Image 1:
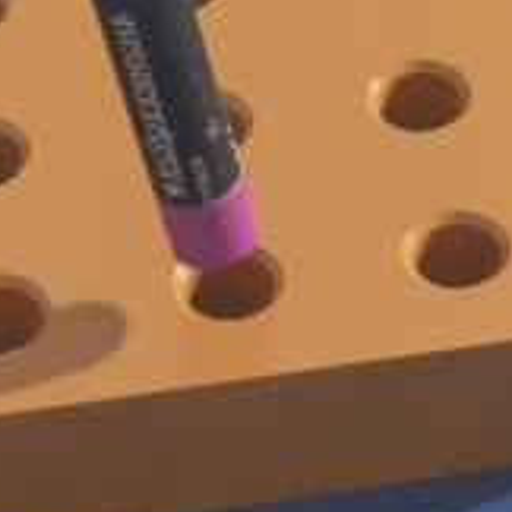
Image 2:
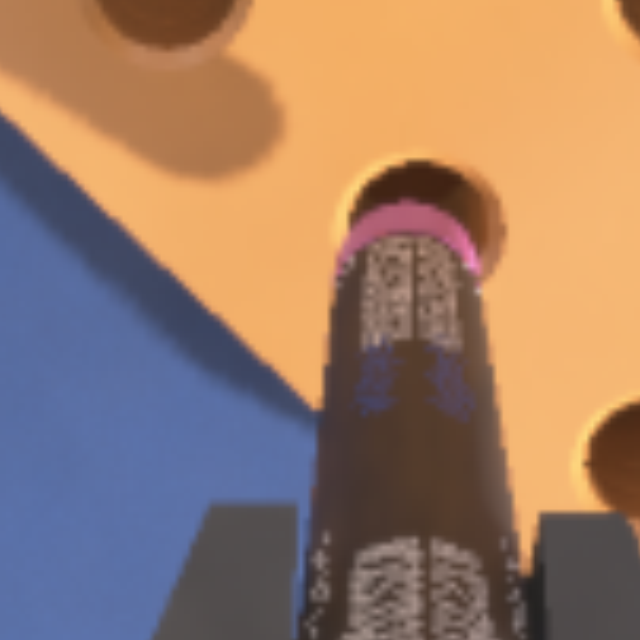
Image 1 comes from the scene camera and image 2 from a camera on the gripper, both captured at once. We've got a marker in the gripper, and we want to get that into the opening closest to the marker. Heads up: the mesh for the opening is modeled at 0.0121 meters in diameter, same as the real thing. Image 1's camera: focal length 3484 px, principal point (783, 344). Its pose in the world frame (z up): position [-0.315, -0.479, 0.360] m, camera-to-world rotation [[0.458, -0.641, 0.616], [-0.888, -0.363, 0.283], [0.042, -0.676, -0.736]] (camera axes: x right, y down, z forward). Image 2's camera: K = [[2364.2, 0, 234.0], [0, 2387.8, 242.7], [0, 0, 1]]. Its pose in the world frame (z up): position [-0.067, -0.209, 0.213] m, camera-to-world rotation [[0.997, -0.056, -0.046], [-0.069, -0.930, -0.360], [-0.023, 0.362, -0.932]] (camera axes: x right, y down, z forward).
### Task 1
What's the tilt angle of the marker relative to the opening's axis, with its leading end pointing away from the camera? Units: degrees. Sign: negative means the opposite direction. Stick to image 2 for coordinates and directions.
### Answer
+9
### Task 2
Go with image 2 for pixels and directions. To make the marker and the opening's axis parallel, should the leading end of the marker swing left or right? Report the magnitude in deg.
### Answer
Left, 1 degree
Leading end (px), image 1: (217, 243)
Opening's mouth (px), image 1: (228, 281)
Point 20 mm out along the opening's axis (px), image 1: (216, 173)
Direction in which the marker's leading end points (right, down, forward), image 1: [0.11, 0.70, 0.70]
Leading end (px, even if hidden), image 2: (406, 270)
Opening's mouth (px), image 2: (419, 233)
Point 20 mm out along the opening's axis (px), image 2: (432, 327)
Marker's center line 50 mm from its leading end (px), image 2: (410, 460)
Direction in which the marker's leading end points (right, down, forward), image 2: [0.07, -0.22, 0.97]
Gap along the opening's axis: 8.3 mm
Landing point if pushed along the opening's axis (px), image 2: (401, 233)
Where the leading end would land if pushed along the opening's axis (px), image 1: (221, 288)
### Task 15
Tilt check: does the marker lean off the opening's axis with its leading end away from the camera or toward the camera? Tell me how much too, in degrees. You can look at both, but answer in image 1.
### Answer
Toward, 4 degrees
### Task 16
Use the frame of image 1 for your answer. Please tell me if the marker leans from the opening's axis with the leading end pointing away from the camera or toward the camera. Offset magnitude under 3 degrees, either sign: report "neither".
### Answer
Toward
